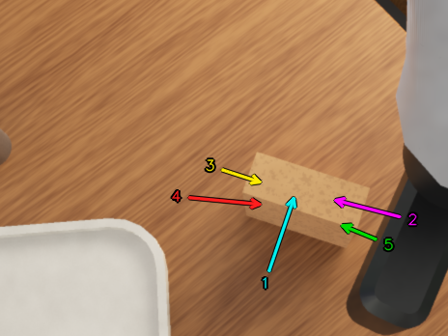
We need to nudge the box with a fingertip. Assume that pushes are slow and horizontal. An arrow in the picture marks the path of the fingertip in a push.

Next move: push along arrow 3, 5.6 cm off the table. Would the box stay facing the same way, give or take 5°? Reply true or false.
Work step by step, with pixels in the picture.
The push goes from (222, 169) to (259, 181).
In the picture, it goes mostly right.
The center of mass is at (304, 202). Projected to the push's height, it's at (305, 192).
The push's line passes through the center of mass.
Pushing right, through the center of mass, slides it with almost no turn.
Answer: true
